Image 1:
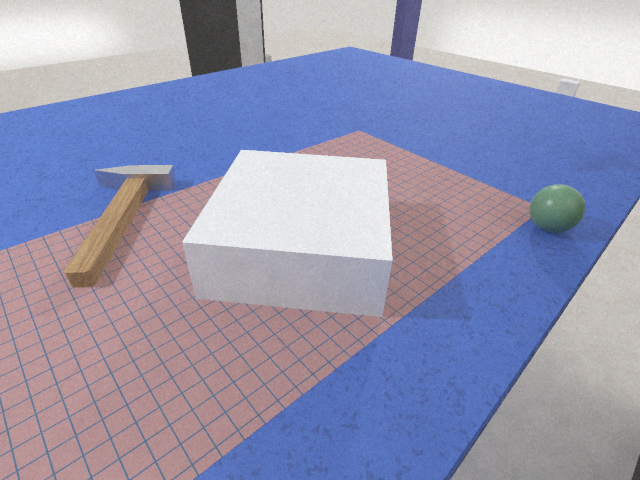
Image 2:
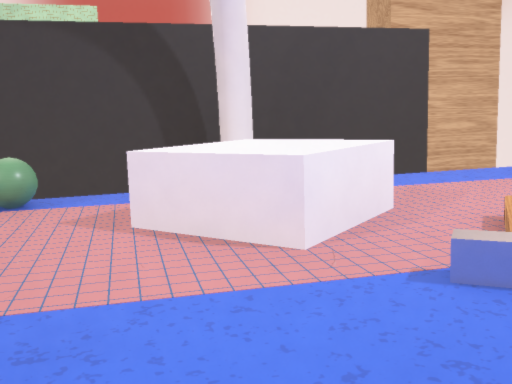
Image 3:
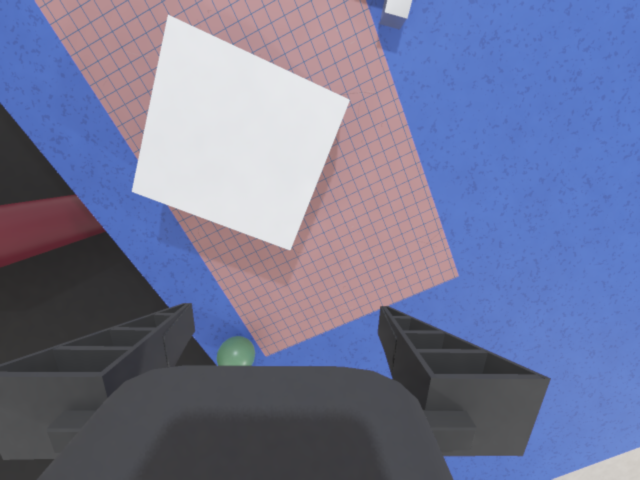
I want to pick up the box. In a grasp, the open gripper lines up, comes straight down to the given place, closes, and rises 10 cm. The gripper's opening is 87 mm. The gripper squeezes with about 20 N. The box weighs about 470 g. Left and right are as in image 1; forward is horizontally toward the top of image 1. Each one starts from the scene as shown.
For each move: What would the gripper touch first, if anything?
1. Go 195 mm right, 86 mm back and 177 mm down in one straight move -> Nothing
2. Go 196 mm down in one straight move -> The box
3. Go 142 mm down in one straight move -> Nothing
